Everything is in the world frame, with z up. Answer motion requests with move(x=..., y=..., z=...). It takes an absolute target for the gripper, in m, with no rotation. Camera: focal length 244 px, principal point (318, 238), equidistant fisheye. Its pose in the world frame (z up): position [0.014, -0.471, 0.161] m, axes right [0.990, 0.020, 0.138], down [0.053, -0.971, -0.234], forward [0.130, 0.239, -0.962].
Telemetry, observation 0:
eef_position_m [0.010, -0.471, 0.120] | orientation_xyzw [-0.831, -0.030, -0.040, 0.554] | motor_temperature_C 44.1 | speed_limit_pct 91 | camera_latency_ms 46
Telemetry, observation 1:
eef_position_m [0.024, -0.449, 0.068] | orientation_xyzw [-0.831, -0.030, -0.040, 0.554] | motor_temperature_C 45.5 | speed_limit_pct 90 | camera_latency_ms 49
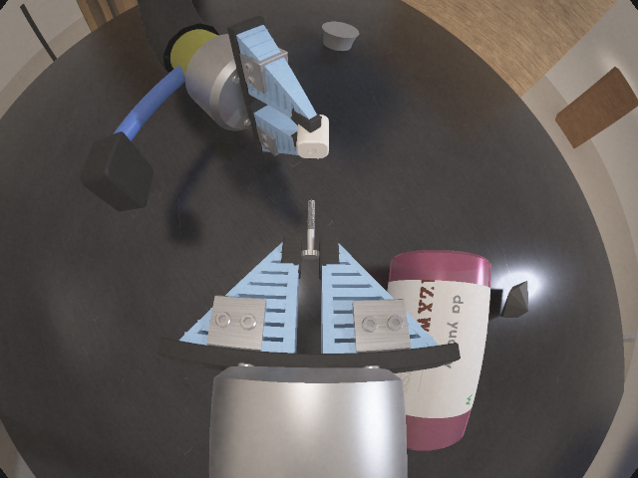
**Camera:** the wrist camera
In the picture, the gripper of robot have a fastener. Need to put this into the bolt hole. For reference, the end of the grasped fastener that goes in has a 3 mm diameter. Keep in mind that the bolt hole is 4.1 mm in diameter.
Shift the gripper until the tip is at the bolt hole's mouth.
move(x=0.024, y=-0.424, z=0.068)
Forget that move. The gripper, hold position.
move(x=0.024, y=-0.449, z=0.068)
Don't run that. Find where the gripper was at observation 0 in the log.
[0.010, -0.471, 0.120]
